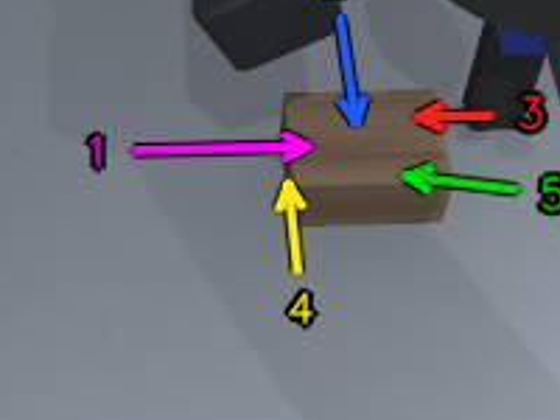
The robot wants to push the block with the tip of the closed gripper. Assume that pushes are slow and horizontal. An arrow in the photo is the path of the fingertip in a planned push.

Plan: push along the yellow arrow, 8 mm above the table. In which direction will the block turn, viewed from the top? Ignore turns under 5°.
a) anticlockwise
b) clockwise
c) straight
b
